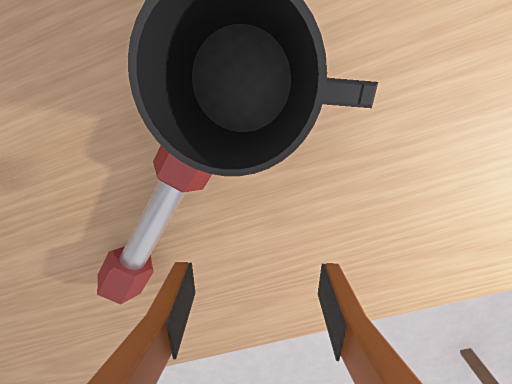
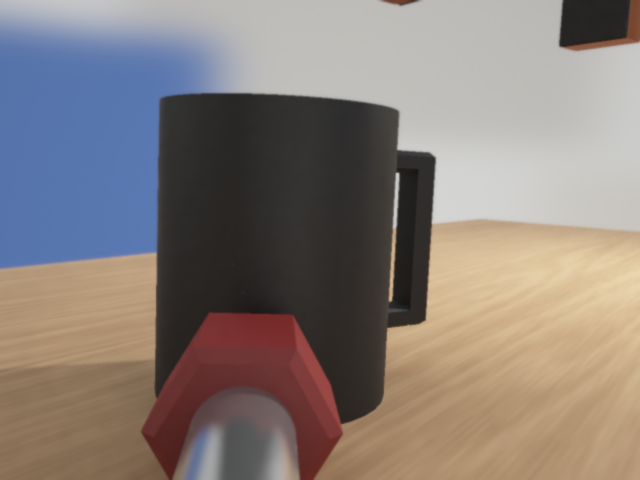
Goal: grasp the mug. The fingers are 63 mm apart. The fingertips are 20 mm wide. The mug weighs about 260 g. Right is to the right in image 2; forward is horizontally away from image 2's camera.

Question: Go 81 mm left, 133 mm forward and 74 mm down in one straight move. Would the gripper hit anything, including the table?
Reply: Yes
